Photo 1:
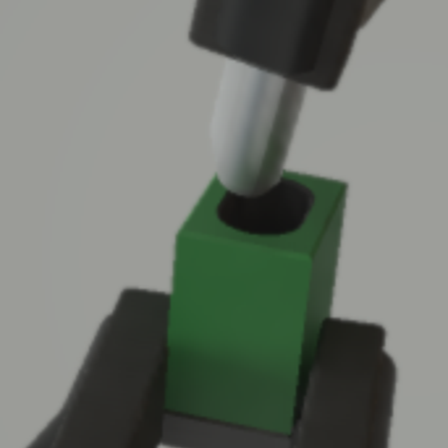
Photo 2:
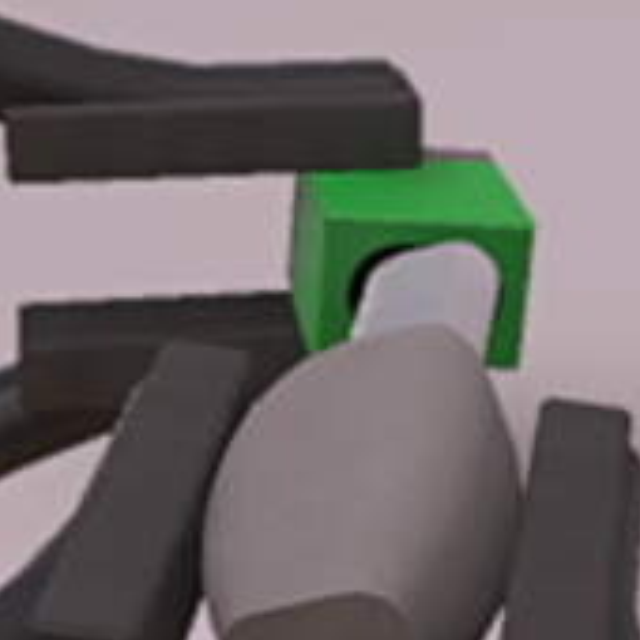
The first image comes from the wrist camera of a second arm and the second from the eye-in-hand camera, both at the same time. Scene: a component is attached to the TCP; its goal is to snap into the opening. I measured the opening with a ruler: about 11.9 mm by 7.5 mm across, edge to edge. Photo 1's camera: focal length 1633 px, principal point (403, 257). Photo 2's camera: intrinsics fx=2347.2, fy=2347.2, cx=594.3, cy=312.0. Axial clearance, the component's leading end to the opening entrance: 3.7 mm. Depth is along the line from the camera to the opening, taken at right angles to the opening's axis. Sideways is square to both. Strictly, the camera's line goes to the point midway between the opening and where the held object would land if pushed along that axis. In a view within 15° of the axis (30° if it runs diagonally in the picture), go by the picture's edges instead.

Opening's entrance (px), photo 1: (266, 204)
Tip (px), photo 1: (242, 163)
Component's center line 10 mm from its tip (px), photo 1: (264, 82)
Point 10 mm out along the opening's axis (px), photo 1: (276, 107)
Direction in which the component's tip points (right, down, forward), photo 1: [-0.26, 0.68, 0.68]
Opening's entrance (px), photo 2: (425, 294)
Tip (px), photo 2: (436, 276)
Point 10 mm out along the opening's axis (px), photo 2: (443, 334)
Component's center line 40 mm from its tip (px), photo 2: (356, 558)
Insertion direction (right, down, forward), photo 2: [-0.21, -0.32, 0.93]
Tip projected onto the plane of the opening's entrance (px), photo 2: (429, 262)
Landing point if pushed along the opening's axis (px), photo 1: (238, 198)
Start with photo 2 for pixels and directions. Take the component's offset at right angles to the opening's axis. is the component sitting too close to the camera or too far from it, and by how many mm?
too close to the camera, 2.3 mm
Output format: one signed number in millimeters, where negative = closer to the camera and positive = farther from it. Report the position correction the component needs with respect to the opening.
2.3
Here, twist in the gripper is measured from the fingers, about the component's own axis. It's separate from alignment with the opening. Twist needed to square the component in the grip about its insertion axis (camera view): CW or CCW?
CW
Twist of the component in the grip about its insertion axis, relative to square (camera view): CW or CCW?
CCW
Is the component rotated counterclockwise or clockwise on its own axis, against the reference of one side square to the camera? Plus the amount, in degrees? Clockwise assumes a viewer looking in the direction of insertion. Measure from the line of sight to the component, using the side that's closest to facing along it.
Counterclockwise, 32.9 degrees
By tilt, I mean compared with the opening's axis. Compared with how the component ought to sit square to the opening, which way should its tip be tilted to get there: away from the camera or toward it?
Away from the camera
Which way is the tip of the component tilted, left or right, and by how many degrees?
Right, 17.8 degrees
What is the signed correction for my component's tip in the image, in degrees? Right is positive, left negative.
-17.8°
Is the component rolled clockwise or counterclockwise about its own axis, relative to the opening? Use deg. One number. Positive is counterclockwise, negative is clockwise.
24.8
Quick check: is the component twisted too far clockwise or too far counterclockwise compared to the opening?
counterclockwise
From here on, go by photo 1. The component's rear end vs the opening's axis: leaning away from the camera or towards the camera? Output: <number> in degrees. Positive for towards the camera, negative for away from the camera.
16.5
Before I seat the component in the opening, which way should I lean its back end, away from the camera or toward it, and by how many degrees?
Away from the camera, by 16.5 degrees.
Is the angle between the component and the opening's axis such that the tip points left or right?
Left
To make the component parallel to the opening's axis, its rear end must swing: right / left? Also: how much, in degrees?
Left, 7.2 degrees
